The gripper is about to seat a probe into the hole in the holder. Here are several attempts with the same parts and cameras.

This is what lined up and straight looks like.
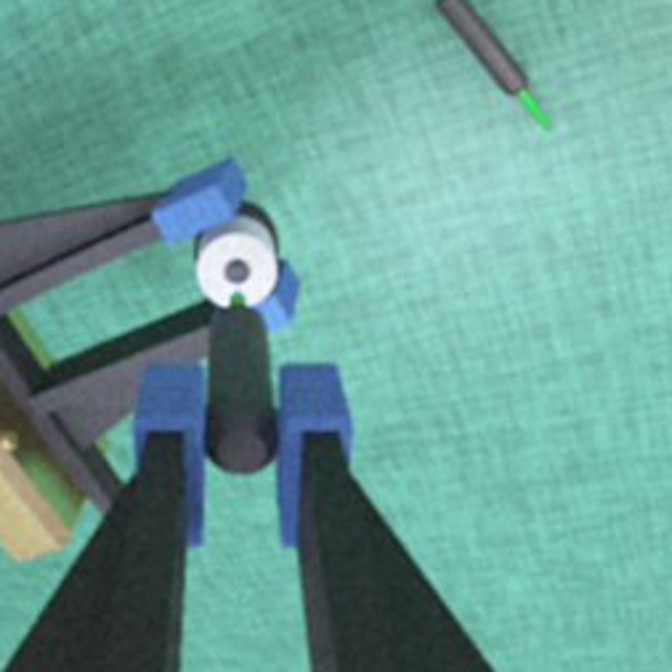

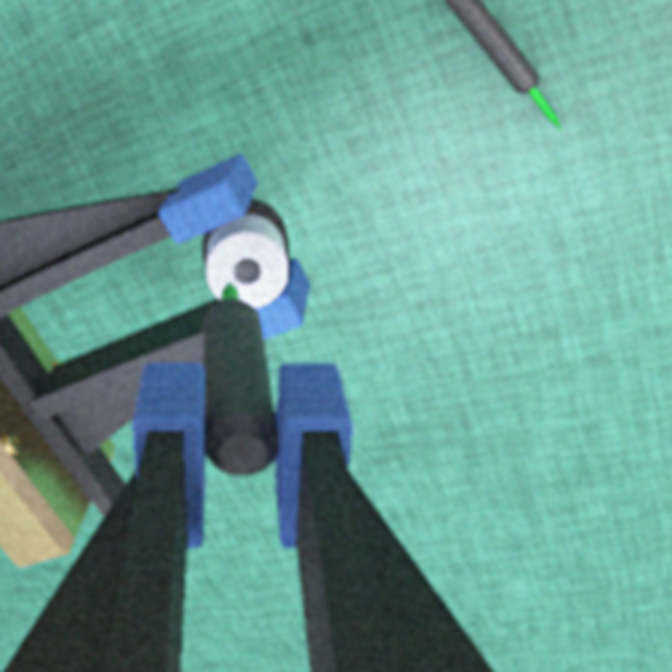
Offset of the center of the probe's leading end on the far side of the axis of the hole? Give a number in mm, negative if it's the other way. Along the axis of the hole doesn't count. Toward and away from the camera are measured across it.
-0.1
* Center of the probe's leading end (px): (229, 281)
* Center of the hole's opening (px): (247, 271)
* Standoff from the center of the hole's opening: 6.0 mm

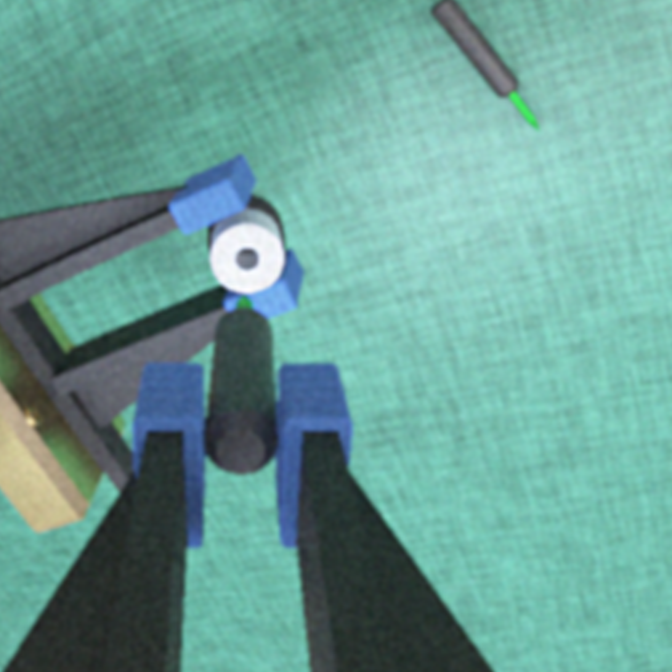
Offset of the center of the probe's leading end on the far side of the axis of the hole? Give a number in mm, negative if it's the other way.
-1.9
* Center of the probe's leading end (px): (245, 295)
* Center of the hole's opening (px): (247, 259)
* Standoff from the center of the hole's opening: 28.0 mm

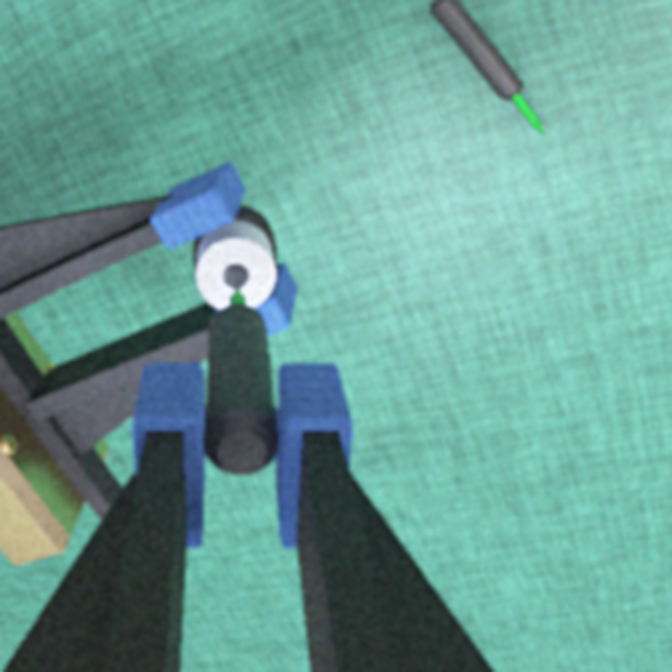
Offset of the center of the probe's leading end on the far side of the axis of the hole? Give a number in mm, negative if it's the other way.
-1.2
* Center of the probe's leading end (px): (237, 289)
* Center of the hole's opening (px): (235, 276)
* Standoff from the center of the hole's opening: 11.4 mm

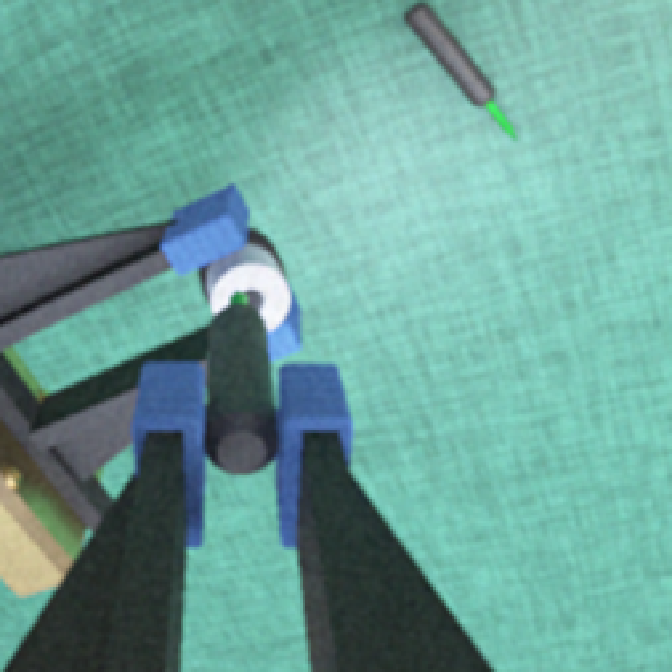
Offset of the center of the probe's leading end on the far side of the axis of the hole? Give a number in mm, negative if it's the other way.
-7.0
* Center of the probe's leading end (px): (237, 289)
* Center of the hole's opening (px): (250, 301)
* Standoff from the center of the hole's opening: 8.0 mm

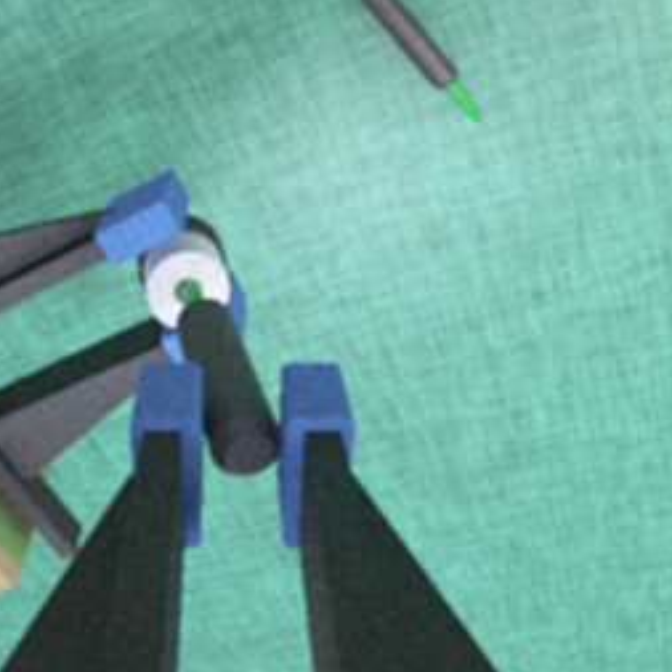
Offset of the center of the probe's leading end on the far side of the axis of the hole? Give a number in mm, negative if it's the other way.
-3.4
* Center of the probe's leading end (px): (189, 280)
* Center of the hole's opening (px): (188, 291)
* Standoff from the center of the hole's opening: 2.0 mm

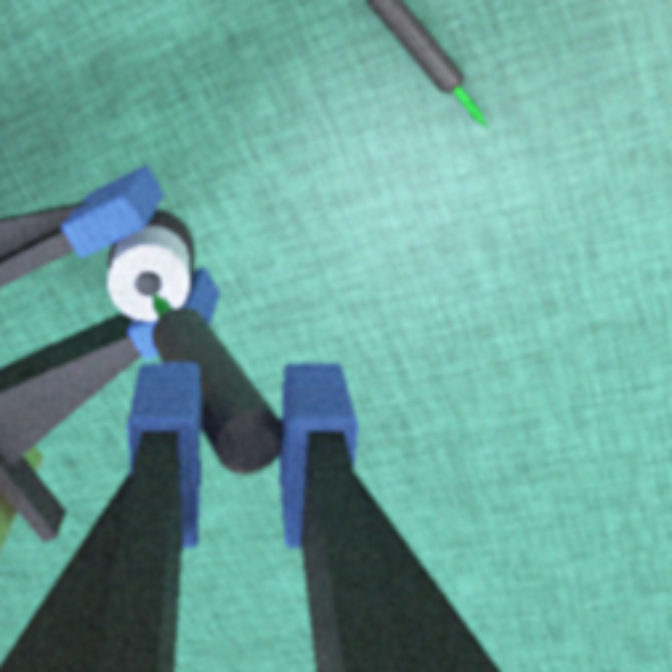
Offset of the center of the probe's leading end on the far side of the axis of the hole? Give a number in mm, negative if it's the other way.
-1.2
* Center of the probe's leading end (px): (153, 294)
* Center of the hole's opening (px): (148, 283)
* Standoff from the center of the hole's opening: 8.7 mm

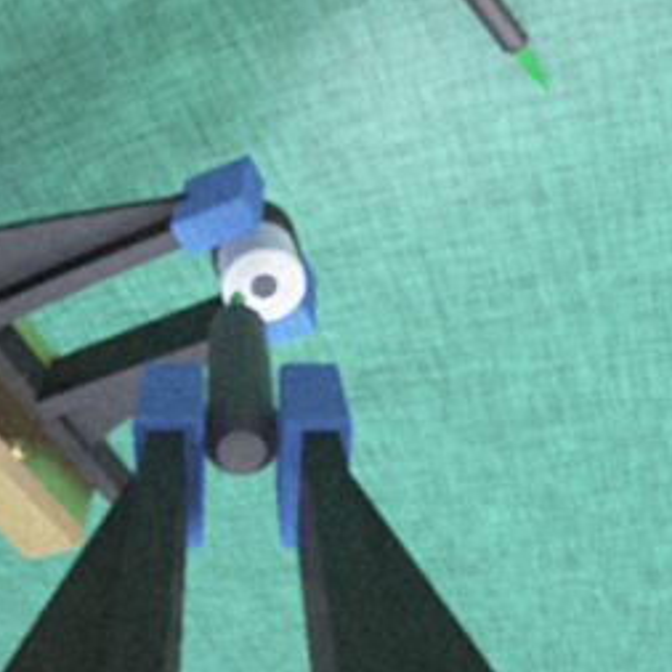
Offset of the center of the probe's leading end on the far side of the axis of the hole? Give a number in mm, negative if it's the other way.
-1.7
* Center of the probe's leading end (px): (237, 289)
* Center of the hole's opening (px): (264, 286)
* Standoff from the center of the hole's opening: 1.8 mm
